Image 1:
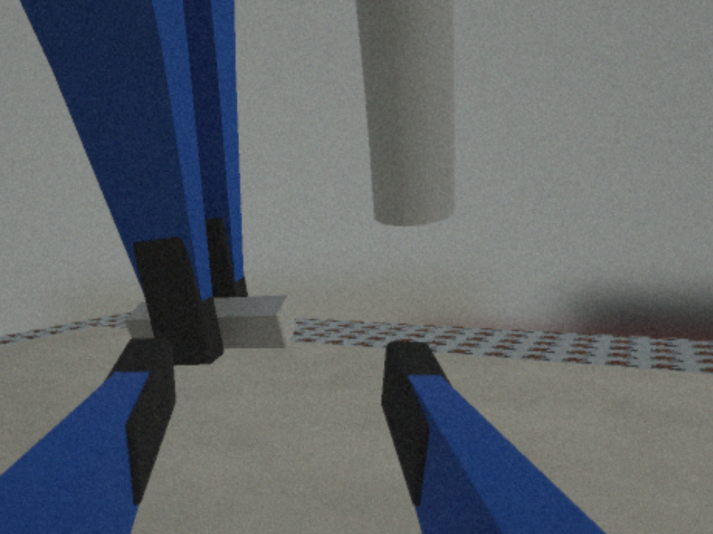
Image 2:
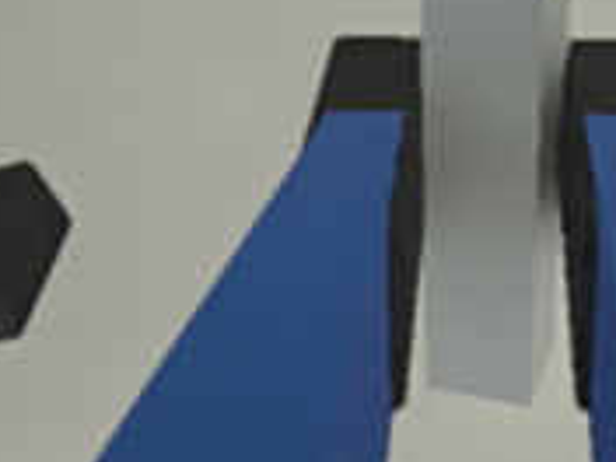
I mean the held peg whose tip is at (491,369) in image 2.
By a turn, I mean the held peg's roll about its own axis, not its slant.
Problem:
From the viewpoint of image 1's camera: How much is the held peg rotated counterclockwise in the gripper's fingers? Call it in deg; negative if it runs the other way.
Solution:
15.6
